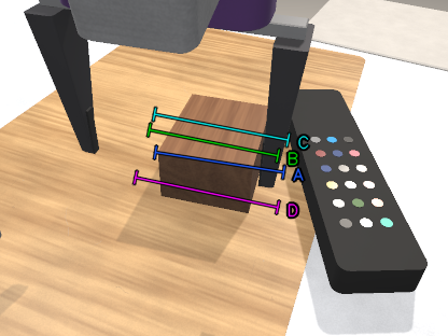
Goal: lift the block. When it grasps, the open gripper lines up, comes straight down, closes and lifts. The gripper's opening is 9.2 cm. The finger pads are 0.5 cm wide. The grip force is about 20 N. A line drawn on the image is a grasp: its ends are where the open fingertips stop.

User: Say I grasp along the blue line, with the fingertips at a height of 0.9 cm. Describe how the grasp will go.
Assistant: It's held firmly, and lifts cleanly.
